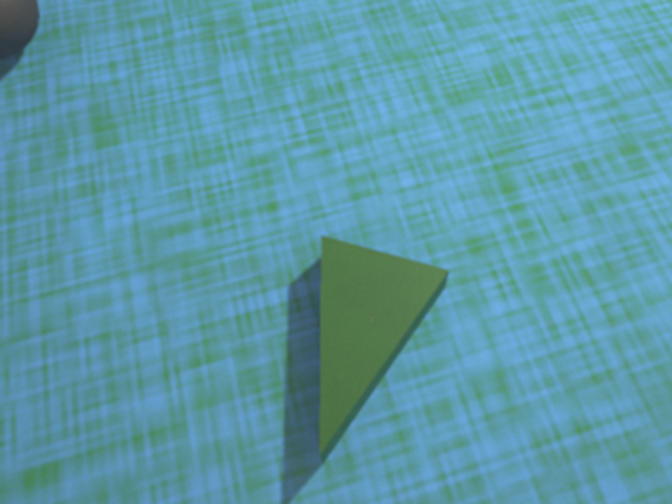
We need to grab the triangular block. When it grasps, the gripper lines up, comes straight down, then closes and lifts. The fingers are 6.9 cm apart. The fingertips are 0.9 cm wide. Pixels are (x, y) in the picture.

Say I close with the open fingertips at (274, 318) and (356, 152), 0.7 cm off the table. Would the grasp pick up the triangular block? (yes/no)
no
